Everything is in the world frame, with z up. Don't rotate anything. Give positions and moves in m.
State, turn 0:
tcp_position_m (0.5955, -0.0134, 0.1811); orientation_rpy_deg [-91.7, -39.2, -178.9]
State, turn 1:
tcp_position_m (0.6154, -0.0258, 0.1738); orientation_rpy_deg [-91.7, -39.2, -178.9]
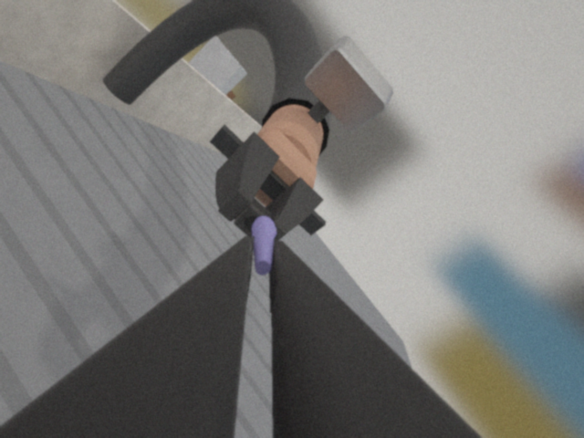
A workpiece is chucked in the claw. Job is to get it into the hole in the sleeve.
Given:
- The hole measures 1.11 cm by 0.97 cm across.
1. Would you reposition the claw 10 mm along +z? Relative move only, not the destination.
(0.0000, 0.0000, 0.0100)
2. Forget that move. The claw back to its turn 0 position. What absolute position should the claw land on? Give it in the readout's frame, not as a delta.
(0.5955, -0.0134, 0.1811)
